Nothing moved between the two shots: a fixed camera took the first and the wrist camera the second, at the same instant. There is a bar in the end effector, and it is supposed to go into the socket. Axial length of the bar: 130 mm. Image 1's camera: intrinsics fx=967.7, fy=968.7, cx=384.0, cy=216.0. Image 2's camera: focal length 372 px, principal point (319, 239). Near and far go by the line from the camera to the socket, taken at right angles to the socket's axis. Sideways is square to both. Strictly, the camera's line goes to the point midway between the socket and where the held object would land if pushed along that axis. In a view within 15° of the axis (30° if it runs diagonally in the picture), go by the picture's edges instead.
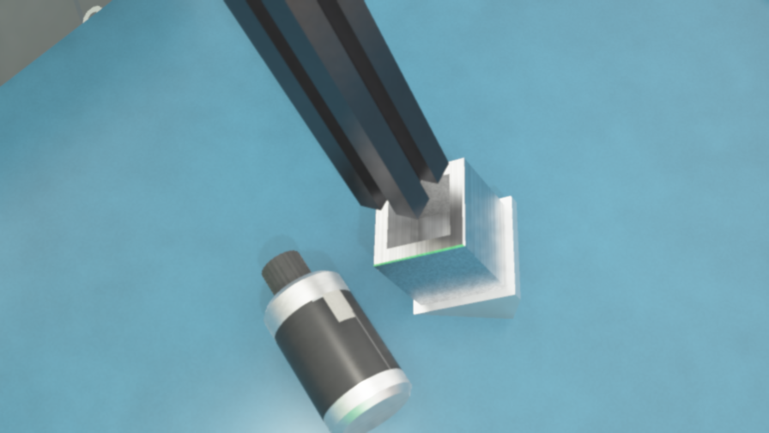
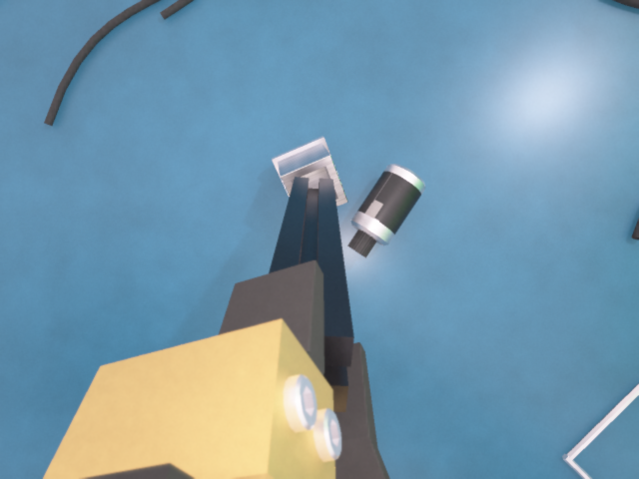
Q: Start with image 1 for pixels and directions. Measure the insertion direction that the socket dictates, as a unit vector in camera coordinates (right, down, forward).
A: [0.48, 0.45, 0.75]
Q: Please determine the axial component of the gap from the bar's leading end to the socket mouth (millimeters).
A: 11.2 mm
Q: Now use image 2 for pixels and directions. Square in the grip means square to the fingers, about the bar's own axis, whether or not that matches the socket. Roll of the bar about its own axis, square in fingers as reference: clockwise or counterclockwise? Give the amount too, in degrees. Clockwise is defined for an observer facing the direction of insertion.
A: clockwise, 26°
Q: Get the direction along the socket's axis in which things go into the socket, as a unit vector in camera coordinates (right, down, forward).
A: [-0.15, -0.45, 0.88]
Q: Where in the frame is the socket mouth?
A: (315, 189)
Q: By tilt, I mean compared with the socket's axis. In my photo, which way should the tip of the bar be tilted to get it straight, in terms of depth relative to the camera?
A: Toward the camera
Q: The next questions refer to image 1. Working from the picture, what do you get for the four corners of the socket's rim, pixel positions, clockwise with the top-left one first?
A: (388, 189), (449, 173), (449, 234), (386, 249)
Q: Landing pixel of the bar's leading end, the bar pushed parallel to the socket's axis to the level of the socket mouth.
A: (422, 202)
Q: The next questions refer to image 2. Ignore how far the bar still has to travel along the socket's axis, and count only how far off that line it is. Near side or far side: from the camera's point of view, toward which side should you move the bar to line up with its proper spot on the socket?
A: Far side
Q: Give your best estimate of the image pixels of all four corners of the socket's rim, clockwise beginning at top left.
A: (291, 180), (325, 165), (338, 198), (305, 212)
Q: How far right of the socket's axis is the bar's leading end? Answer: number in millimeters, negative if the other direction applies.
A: -2.5
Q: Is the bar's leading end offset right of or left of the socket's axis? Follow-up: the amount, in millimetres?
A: left, 2.5 mm
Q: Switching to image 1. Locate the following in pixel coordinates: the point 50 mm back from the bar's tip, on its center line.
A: (333, 65)
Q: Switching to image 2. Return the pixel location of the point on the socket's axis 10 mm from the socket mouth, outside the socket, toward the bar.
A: (318, 196)
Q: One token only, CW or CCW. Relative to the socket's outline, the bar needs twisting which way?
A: CCW
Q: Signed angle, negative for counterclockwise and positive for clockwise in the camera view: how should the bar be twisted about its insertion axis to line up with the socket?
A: -25°
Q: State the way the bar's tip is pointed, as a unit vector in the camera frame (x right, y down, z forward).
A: [0.00, -0.39, 0.92]
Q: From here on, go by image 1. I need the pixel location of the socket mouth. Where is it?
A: (418, 211)
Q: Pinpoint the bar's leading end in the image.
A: (404, 184)
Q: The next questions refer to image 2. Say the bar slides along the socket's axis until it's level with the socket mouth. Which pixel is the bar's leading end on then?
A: (310, 189)
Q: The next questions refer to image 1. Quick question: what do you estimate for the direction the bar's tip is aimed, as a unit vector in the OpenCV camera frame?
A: [0.37, 0.57, 0.73]
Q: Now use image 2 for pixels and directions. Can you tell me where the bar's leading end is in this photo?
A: (312, 196)
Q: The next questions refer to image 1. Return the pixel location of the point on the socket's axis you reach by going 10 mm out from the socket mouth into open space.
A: (402, 195)
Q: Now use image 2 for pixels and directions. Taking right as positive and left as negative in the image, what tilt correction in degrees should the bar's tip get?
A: -7°
